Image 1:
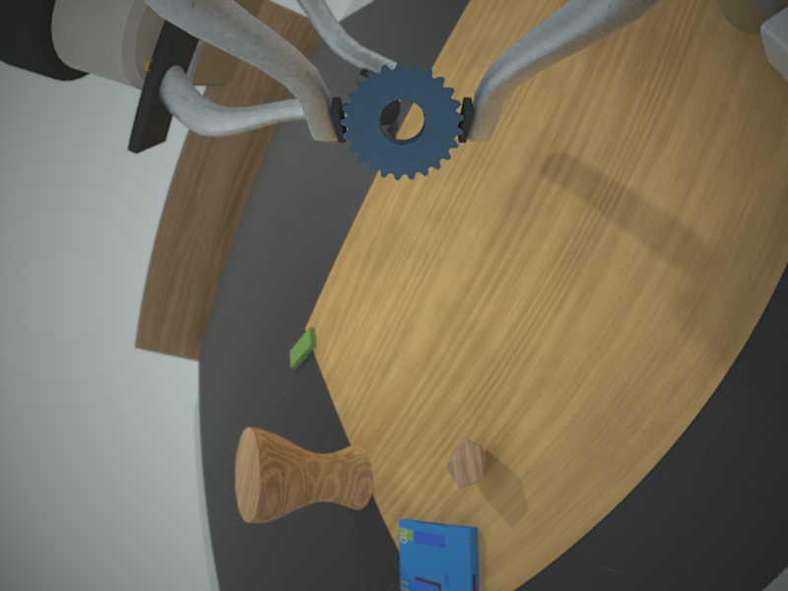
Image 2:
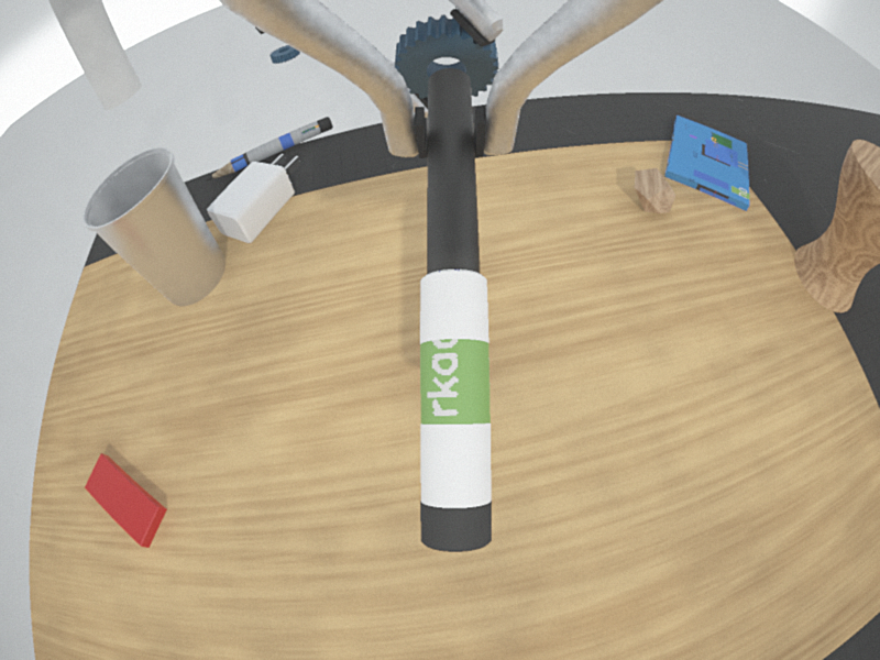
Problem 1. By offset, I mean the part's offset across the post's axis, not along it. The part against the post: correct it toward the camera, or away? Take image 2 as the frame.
toward the camera
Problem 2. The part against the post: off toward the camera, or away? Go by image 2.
away
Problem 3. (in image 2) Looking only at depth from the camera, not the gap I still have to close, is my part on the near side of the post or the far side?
It's on the far side.
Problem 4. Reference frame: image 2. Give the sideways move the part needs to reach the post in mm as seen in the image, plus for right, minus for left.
+0.7 mm
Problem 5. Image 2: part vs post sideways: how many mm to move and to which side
0.7 mm, right
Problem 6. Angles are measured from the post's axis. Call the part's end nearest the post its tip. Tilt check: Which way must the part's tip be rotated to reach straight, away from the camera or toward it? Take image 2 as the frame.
The tip must be rotated 2° toward the camera.
